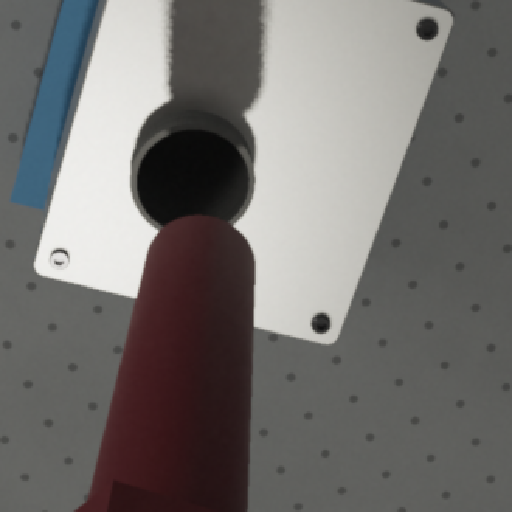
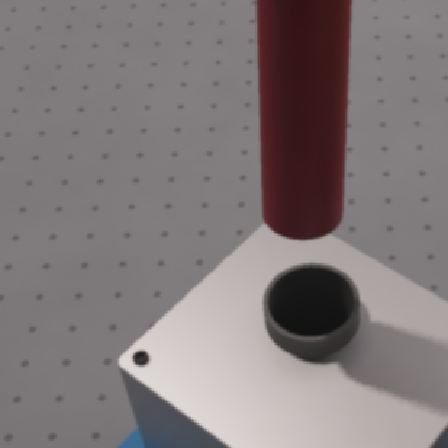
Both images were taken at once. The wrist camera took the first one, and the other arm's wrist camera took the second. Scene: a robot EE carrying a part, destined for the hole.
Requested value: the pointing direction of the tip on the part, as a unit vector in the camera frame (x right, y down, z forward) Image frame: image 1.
[0.09, -0.28, 0.96]
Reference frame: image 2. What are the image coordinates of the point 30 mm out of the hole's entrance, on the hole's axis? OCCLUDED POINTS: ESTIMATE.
(306,230)
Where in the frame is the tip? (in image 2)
(302,212)
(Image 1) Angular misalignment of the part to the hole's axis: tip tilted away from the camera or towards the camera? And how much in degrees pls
0.9° away
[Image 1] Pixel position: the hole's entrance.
(192,182)
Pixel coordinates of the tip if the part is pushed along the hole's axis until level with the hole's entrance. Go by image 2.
(308,299)
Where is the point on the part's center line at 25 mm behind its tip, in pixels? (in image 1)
(190,337)
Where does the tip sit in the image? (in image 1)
(200,266)
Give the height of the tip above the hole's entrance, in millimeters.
36.6
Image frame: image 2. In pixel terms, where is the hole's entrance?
(311,300)
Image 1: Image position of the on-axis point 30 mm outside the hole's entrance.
(198,245)
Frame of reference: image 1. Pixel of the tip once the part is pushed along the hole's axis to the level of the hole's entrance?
(192,186)
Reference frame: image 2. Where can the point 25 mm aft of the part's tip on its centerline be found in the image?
(303,134)
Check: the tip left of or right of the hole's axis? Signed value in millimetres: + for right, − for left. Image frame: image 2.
-0.8
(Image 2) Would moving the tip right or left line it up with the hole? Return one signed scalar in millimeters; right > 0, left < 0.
0.8
